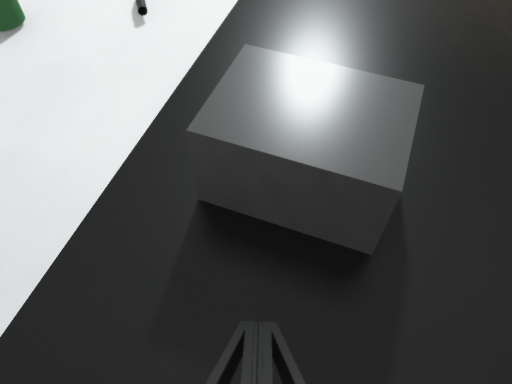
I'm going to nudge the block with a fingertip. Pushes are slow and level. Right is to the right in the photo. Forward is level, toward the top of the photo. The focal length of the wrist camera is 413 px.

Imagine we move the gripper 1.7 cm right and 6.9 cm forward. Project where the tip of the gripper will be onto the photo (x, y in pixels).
(301, 151)

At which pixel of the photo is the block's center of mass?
(305, 145)

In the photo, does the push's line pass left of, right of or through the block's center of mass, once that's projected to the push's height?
Through it

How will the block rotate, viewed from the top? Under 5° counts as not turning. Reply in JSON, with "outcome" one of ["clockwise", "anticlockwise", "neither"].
{"outcome": "neither"}
